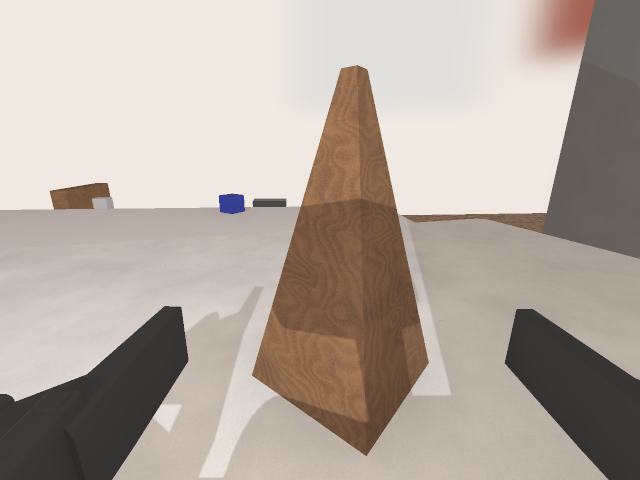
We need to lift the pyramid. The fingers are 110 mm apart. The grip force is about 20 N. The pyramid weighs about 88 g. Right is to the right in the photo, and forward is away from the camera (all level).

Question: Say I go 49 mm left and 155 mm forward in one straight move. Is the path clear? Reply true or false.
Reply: false
